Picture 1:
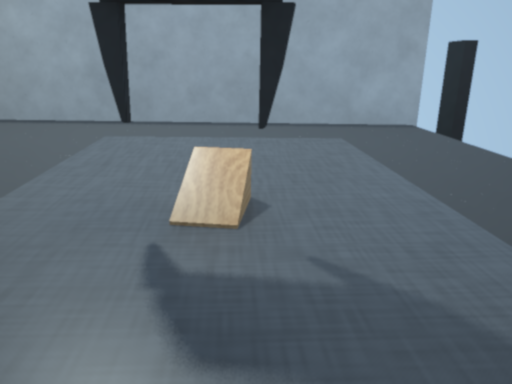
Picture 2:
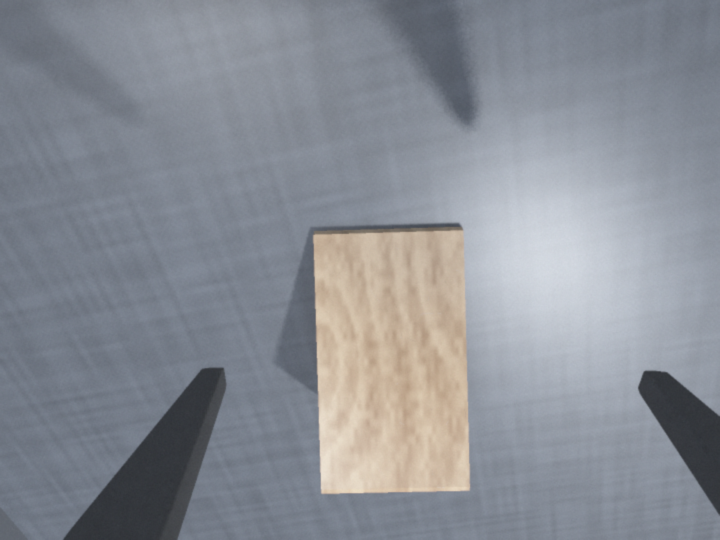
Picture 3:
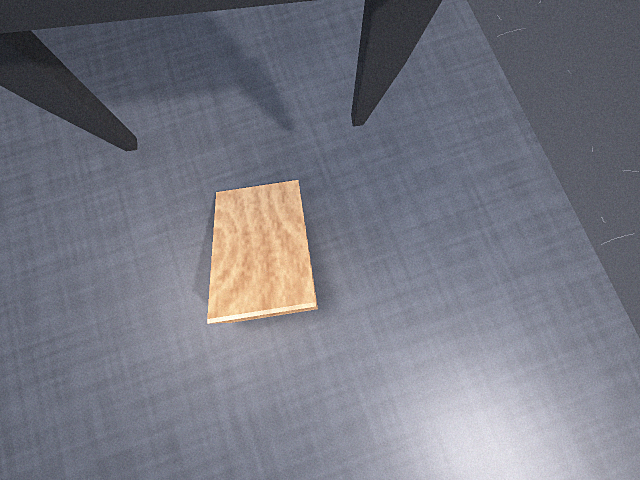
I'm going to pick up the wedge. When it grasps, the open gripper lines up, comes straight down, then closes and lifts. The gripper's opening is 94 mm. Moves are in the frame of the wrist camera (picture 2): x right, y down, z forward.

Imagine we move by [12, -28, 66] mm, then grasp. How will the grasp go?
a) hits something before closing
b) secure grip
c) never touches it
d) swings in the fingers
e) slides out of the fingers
b

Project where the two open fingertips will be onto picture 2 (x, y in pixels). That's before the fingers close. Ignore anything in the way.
[306, 258] and [572, 260]

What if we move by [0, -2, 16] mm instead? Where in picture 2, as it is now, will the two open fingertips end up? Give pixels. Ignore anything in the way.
[241, 355] and [607, 358]

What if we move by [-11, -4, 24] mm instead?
[207, 344] and [552, 346]

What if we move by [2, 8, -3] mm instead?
[229, 415] and [653, 418]
